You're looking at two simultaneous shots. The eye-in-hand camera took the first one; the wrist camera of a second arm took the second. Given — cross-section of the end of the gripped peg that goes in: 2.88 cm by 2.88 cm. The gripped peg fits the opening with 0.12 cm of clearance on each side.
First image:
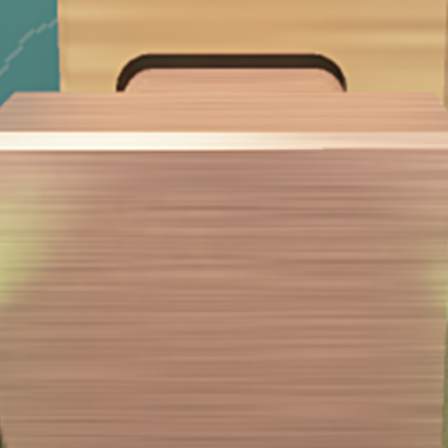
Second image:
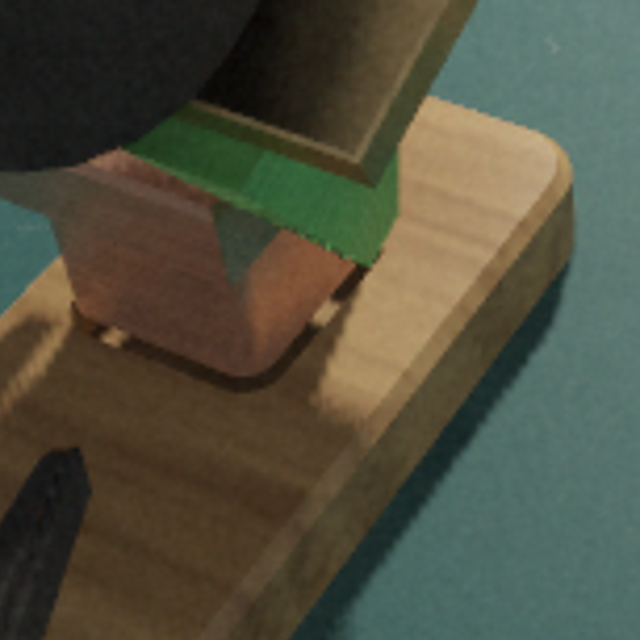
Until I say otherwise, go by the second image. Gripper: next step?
It's lined up and straight, so slide it straight in.
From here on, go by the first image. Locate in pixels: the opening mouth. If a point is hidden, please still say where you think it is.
[231, 163]
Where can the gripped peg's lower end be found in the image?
[234, 170]
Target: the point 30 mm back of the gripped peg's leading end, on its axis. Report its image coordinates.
[224, 309]
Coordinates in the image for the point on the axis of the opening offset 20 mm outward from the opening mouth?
[224, 241]
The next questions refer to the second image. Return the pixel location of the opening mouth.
[228, 277]
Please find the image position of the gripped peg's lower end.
[228, 272]
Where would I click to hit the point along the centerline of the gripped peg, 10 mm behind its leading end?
[214, 216]
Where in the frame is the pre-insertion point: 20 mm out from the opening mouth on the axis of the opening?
[200, 163]
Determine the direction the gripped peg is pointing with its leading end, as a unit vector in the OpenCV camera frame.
[0.01, 0.71, 0.70]
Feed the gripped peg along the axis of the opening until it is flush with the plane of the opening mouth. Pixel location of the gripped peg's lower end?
[230, 280]
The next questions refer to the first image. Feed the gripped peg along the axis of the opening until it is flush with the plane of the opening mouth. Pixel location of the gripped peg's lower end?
[235, 165]
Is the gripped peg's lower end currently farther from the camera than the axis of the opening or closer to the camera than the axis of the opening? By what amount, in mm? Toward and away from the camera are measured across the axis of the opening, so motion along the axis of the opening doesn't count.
0 mm
